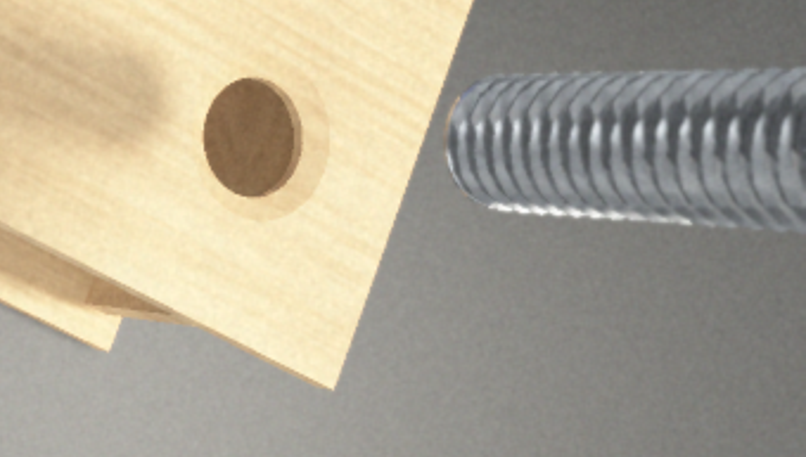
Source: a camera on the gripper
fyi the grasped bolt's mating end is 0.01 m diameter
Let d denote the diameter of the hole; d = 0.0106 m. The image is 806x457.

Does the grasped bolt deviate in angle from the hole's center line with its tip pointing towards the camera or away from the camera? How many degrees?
Away, 2°
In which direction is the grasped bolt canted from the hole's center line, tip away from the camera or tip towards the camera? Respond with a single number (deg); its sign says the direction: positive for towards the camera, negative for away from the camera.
-2
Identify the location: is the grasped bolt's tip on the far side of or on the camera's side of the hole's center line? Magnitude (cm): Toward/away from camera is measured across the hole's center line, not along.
Far side, 0.12 cm
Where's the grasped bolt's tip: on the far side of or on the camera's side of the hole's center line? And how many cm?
Far side, 0.12 cm
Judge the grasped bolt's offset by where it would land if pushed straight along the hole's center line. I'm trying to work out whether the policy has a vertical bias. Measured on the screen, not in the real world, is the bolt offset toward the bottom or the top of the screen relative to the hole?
Bottom
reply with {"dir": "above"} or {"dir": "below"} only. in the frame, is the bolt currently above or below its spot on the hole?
{"dir": "below"}
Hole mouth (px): (262, 137)
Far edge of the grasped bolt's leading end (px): (544, 140)
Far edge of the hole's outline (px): (311, 135)
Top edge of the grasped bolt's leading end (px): (492, 76)
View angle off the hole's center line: 37°
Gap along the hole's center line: 2.54 cm
